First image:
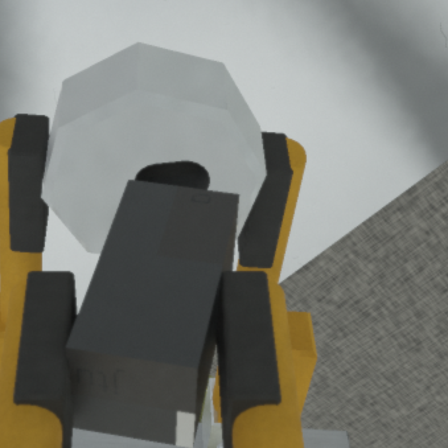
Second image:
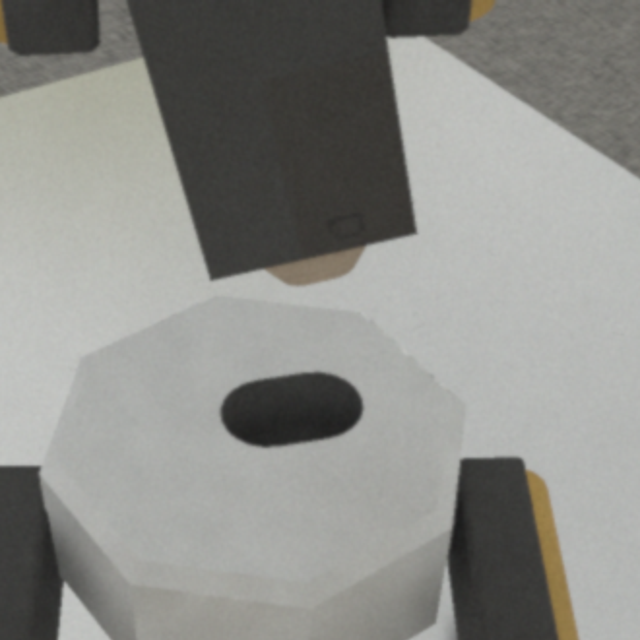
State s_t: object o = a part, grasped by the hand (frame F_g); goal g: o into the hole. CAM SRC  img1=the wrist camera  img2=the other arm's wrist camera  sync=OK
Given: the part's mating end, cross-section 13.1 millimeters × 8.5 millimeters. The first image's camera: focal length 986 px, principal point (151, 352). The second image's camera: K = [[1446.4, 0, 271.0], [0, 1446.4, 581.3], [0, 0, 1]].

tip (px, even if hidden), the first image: (190, 200)
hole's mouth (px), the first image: (172, 182)
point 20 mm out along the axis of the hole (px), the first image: (173, 259)
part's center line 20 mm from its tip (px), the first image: (166, 279)
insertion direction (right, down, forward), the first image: [0.00, -0.75, 0.66]
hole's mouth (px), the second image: (292, 408)
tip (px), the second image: (317, 266)
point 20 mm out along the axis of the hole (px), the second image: (296, 239)
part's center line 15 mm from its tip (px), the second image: (285, 124)
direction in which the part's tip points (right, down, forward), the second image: [0.20, 0.62, 0.76]
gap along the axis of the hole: 12 mm
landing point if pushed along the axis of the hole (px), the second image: (313, 364)
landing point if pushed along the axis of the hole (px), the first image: (188, 155)
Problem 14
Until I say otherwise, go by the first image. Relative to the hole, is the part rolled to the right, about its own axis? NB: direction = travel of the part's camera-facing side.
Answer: yes
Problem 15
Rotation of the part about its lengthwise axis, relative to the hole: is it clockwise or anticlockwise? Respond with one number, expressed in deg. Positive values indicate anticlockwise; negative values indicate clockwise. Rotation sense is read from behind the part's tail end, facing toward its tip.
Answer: -7
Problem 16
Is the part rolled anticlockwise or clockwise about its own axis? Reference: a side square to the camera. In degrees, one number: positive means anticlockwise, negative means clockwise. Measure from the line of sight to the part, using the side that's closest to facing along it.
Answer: 11
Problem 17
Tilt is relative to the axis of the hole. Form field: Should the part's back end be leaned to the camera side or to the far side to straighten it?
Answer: The back end should be leaned 3° to the far side.
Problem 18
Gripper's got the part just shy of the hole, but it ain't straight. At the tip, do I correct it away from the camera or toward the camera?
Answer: Toward
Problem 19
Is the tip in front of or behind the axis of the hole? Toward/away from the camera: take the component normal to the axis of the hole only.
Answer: in front
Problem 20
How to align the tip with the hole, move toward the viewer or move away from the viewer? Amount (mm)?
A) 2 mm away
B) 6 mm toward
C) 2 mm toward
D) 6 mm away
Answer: D
